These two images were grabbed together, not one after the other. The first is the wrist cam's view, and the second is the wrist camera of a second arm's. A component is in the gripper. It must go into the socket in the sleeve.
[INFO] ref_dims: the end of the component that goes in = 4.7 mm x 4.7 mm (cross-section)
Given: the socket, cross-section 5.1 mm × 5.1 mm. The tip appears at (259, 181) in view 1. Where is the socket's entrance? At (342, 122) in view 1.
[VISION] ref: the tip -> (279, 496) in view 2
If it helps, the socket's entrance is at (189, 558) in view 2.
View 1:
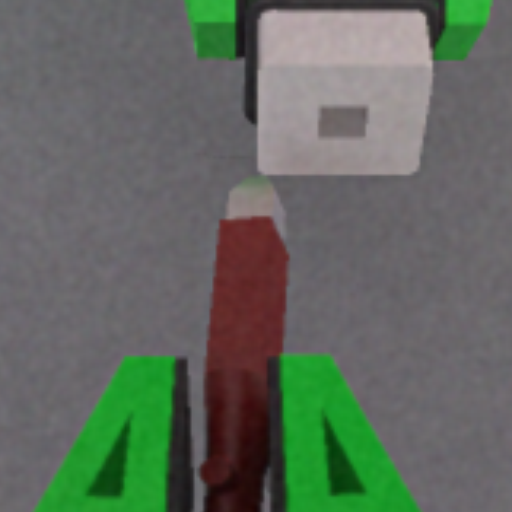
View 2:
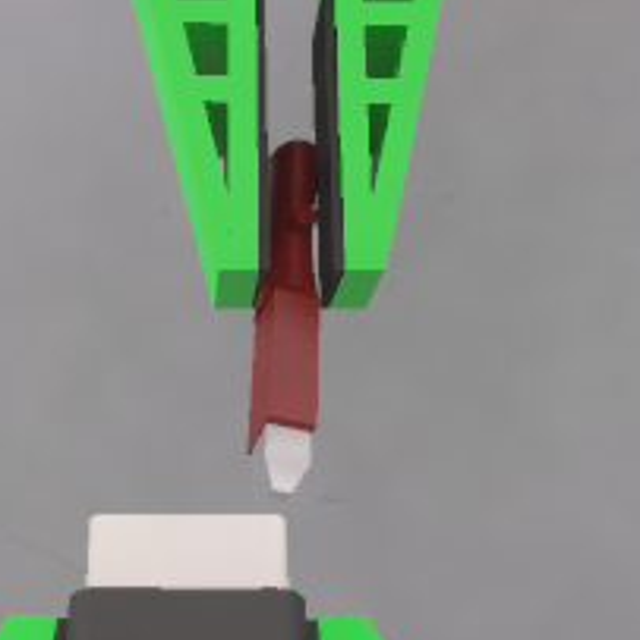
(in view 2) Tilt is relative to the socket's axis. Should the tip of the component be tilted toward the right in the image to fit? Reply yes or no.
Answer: yes

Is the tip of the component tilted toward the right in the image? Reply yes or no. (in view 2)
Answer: no

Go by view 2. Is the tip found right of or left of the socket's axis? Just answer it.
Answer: Right

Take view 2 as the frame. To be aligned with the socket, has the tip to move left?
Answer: Yes

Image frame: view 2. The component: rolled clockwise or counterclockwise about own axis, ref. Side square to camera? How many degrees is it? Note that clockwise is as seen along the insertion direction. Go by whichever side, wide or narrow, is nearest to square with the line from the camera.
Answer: Unclear from this view: somewhere between 3 degrees counterclockwise and 35 degrees counterclockwise. A closer look or another angle would help.

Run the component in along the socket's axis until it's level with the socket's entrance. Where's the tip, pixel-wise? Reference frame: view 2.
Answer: (281, 561)

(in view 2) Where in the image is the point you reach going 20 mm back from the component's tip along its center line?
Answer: (285, 343)

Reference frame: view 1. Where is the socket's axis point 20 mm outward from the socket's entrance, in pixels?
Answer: (352, 276)

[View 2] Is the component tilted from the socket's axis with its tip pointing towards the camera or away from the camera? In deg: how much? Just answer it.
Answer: 4 degrees towards

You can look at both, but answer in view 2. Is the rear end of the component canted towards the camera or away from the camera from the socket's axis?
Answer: Away

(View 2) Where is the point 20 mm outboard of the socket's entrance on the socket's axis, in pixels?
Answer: (190, 387)

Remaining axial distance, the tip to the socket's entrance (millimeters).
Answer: 7.4 mm

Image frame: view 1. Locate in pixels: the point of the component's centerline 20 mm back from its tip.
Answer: (245, 352)

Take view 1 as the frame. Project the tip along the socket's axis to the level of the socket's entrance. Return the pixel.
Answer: (258, 127)
